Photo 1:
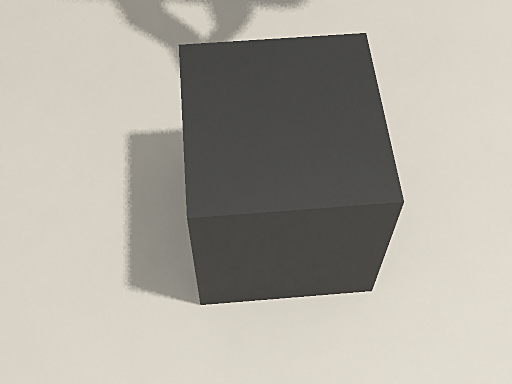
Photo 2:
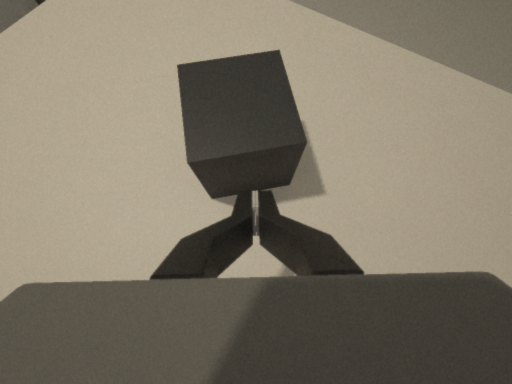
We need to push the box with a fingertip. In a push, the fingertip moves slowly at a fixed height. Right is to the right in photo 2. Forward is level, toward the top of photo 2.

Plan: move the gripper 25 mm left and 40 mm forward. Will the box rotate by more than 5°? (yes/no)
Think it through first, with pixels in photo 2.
The push goes from [255, 204] to [219, 148].
In photo 2, it goes mostly up.
The center of mass is at [241, 133]. Projected to the push's height, it's at [238, 106].
The push's line passes left of the center of mass.
Pushing up, left of the center of mass, turns it clockwise.
Answer: yes
